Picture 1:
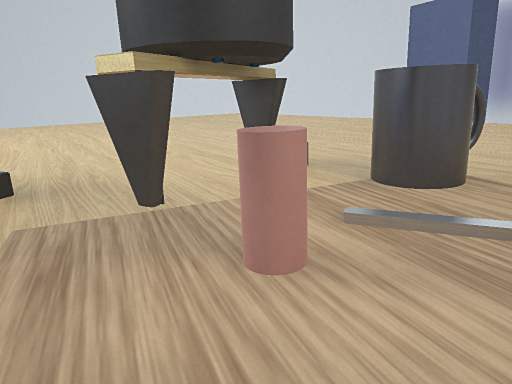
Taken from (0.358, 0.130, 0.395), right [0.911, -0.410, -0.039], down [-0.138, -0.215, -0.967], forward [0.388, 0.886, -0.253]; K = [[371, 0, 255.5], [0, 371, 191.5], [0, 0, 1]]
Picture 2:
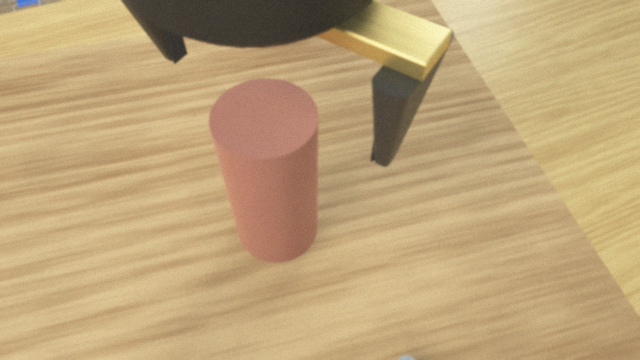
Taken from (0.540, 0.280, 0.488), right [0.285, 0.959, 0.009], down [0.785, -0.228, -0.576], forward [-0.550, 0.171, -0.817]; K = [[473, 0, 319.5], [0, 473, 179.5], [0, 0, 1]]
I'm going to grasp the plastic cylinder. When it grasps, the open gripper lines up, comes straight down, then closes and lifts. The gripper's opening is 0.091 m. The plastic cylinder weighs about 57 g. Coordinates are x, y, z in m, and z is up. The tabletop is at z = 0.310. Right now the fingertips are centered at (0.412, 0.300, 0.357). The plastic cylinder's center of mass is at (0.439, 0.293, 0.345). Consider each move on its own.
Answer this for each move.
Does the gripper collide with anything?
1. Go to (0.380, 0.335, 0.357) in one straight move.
No.
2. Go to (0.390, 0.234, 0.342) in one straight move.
Yes.
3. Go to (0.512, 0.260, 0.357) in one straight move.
No.
